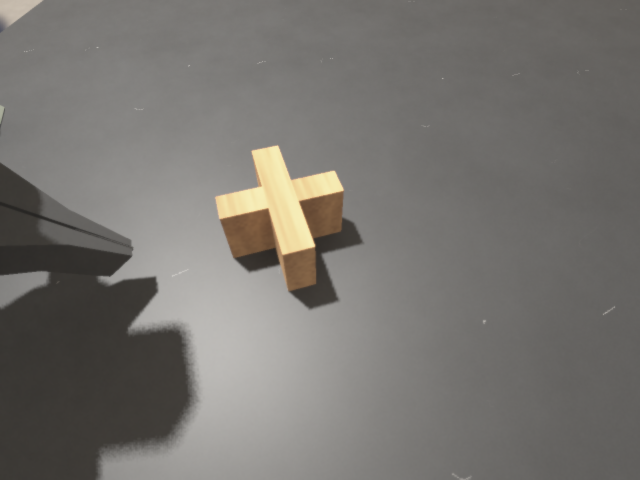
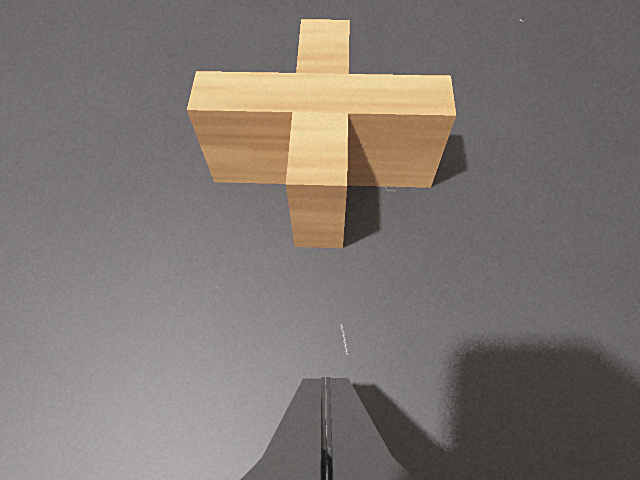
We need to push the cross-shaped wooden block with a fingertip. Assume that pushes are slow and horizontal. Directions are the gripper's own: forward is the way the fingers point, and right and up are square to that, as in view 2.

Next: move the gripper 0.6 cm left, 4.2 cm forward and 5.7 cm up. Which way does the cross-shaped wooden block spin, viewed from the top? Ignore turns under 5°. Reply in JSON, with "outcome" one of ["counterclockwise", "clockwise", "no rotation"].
{"outcome": "clockwise"}
